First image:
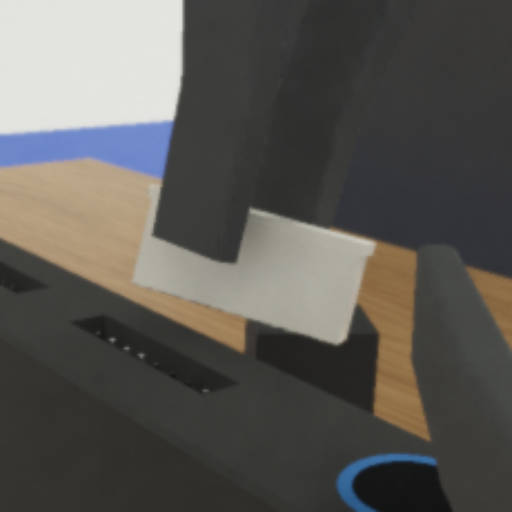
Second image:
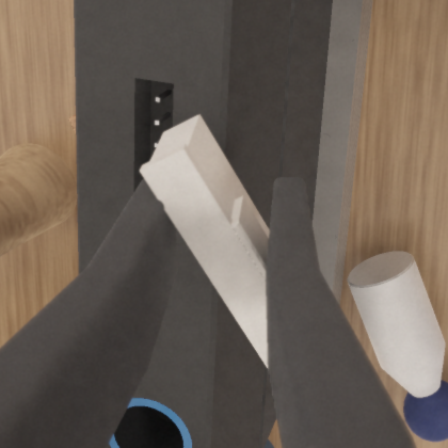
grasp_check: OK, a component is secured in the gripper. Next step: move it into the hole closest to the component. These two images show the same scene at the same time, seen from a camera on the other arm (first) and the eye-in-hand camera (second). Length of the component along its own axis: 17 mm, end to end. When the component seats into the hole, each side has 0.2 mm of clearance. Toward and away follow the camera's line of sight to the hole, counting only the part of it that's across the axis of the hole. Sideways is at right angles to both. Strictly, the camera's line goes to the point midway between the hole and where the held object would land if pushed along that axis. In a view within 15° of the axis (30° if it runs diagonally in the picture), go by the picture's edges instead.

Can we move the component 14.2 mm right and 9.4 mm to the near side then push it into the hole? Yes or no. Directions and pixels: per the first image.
No. That move goes the wrong way. Swing the component's tail end 12° left and 8° to the near side, pivoting on its leading end. Turn it 32° clockwise, as seen from its tail end. Shift the component 14.2 mm left and 9.4 mm to the near side. Then slide it straight in.
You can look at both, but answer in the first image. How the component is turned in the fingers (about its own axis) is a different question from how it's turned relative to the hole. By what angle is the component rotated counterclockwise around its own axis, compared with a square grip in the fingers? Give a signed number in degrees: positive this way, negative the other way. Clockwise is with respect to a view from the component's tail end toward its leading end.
27
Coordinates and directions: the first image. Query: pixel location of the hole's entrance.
(149, 350)
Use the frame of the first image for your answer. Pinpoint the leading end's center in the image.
(237, 311)
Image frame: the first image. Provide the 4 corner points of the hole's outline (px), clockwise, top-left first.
(69, 322), (104, 314), (240, 383), (202, 394)
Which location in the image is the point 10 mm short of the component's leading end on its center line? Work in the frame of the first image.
(252, 254)
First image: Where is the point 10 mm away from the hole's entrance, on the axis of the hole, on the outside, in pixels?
(150, 290)
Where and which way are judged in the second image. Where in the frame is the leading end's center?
(237, 213)
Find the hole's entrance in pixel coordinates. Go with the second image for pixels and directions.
(152, 181)
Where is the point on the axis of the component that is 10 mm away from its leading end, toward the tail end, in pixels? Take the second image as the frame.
(232, 242)
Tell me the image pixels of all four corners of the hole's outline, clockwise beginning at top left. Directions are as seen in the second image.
(134, 77), (173, 83), (168, 278), (133, 270)
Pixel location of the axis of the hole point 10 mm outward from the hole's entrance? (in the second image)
(127, 204)
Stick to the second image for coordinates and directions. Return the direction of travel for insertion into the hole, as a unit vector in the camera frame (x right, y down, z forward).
[0.24, -0.32, 0.92]
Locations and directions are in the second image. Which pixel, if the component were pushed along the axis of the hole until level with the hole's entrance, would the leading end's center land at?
(244, 205)
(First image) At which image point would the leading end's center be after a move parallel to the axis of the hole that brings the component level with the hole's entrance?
(237, 332)
